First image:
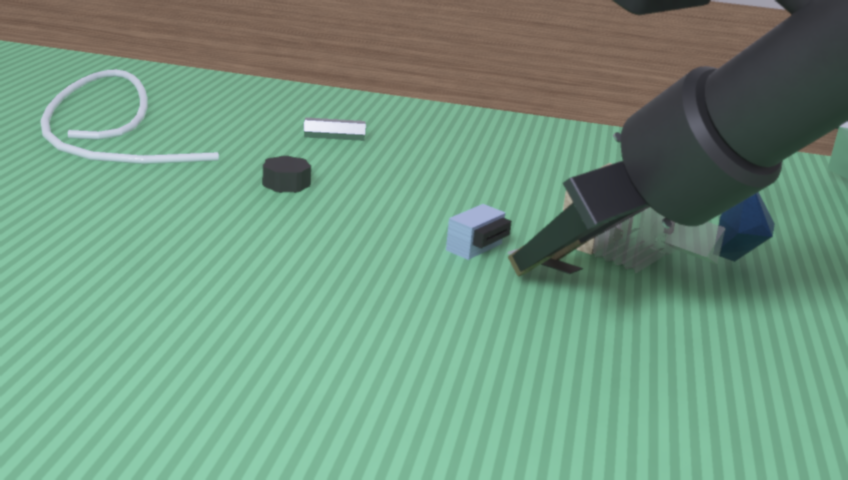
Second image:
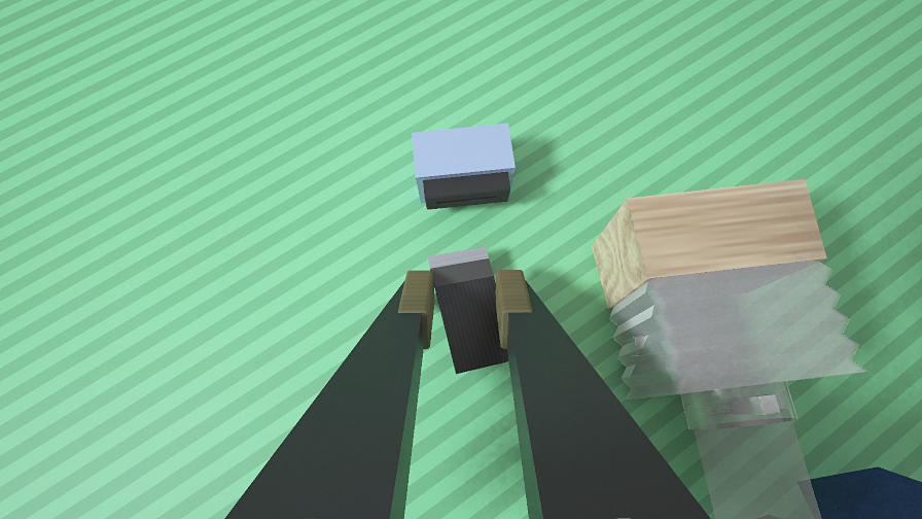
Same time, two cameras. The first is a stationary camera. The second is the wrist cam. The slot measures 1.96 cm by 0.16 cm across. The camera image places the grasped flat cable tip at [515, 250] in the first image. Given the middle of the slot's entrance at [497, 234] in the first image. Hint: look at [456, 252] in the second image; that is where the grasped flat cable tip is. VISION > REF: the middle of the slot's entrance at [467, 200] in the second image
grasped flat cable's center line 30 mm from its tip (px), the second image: [481, 345]
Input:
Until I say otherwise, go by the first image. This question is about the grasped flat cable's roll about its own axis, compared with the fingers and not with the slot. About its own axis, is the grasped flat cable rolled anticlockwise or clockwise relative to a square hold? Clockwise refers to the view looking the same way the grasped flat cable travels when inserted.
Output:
clockwise
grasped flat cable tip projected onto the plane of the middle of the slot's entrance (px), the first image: [491, 240]
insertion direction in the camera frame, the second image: [-0.11, -0.95, 0.30]
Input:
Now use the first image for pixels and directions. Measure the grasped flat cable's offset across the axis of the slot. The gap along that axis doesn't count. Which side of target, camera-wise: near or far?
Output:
Near.
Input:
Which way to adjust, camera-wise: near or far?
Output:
Far.
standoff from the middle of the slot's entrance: 16 mm
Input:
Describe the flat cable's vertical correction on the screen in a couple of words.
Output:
Move it up
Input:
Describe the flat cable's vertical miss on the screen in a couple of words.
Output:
Too far down
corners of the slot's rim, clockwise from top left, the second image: [437, 202], [498, 196], [497, 198], [437, 204]
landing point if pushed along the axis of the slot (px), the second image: [451, 204]
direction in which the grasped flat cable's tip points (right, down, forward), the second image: [-0.25, -0.93, 0.29]
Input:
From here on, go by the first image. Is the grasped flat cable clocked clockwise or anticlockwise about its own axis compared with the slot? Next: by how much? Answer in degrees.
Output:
clockwise, 13 deg
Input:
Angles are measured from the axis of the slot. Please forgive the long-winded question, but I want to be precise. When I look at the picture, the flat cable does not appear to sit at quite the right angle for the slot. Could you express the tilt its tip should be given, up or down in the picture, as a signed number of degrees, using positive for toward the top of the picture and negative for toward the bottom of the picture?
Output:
+3°
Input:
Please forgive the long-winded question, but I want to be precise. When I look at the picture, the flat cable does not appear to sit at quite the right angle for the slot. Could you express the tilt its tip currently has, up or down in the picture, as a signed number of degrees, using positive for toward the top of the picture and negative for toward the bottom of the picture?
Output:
-3°
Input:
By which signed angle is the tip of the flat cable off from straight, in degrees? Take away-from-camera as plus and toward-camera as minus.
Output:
-7°
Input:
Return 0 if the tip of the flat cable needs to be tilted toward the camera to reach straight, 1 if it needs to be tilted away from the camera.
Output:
1
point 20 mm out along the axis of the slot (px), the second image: [474, 259]
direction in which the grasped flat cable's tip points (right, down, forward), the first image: [-0.84, -0.29, 0.45]
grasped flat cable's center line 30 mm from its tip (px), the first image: [565, 267]
